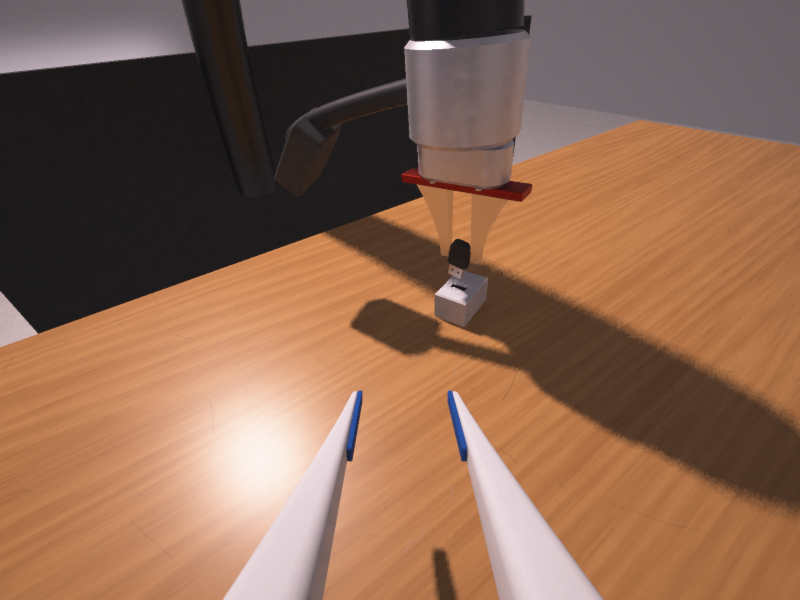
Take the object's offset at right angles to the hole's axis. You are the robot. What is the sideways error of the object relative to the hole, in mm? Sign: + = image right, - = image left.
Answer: -2.7 mm
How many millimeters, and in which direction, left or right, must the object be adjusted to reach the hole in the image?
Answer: 2.7 mm, right
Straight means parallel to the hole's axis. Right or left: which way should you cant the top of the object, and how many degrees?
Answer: Left, 7 degrees
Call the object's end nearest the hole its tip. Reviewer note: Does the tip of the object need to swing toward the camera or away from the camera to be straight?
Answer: The tip needs to swing 9° toward the camera.
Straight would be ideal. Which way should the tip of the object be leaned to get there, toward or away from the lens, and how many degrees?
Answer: Toward the lens, 9°
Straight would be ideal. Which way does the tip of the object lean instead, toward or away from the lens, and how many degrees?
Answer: Away from the lens, 9°
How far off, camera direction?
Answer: 4.9 mm too far from the camera.
